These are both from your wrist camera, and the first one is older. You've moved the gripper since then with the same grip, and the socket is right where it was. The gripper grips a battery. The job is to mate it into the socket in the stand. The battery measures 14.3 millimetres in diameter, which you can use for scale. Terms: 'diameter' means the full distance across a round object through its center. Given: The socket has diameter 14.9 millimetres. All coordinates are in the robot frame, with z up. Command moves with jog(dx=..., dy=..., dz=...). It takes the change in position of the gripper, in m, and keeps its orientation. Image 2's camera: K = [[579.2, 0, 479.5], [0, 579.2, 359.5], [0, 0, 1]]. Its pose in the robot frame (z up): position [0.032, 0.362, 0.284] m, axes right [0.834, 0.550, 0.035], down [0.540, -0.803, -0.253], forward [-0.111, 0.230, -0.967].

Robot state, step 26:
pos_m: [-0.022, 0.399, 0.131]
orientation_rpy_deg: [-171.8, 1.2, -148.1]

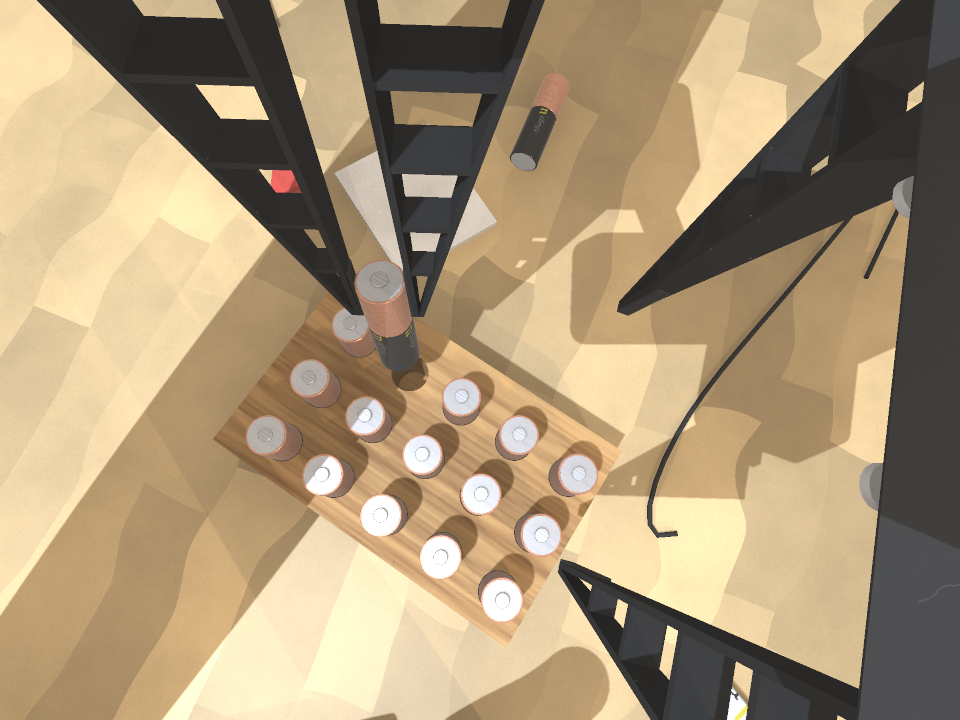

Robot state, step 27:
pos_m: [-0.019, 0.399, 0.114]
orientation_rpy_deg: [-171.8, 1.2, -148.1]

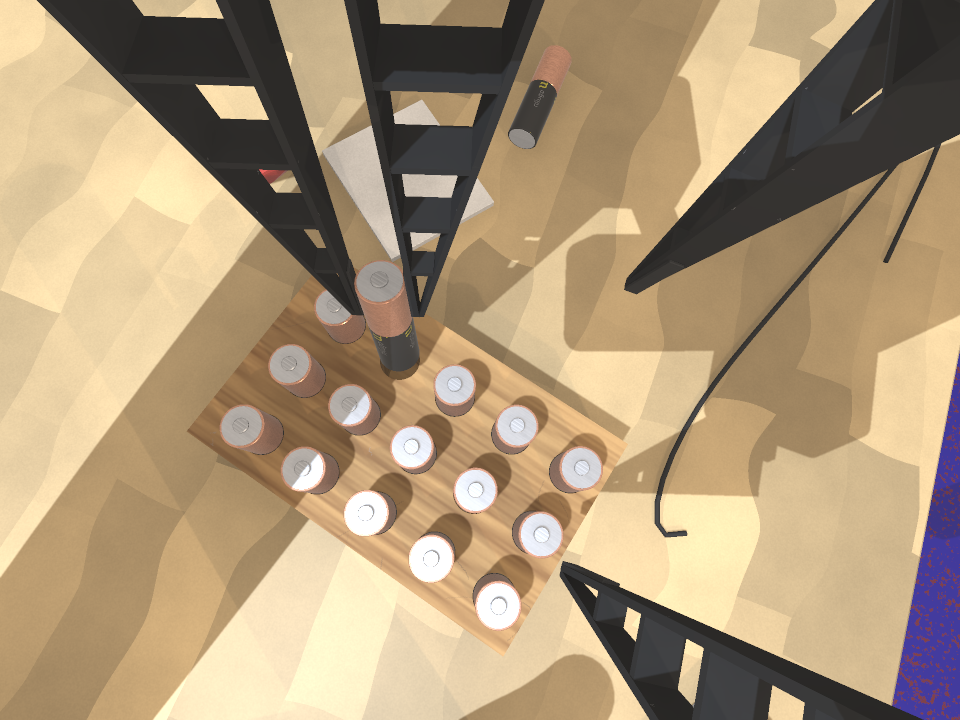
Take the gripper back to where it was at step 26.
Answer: jog(dx=-0.003, dy=0.000, dz=0.017)
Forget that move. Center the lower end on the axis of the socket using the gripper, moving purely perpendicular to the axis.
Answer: jog(dx=-0.001, dy=0.000, dz=0.000)
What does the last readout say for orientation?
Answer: [-171.8, 1.2, -148.1]
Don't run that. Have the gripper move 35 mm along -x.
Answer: jog(dx=-0.035, dy=0.000, dz=0.000)
